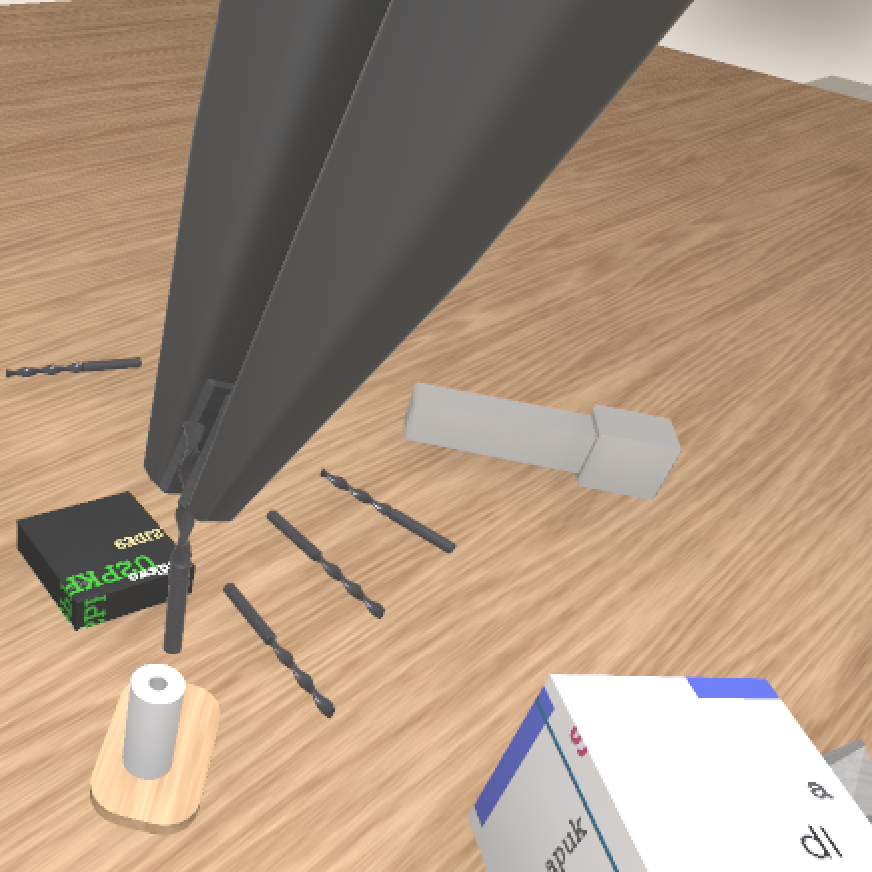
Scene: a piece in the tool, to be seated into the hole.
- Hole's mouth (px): (157, 683)
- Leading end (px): (171, 649)
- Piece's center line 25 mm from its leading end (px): (180, 557)
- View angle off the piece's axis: 45°
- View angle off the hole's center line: 43°
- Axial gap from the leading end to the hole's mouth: 11.6 mm
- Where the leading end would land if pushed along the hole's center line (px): (166, 686)
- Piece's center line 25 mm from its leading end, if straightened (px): (185, 558)
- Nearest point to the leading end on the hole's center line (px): (162, 646)
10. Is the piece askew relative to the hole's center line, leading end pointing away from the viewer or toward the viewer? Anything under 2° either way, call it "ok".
ok
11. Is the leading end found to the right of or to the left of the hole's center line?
Right
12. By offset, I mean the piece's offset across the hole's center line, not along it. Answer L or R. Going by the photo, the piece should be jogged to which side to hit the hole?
L
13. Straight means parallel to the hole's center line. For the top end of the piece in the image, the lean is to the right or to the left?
left
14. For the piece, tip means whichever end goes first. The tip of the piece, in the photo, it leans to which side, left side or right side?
right
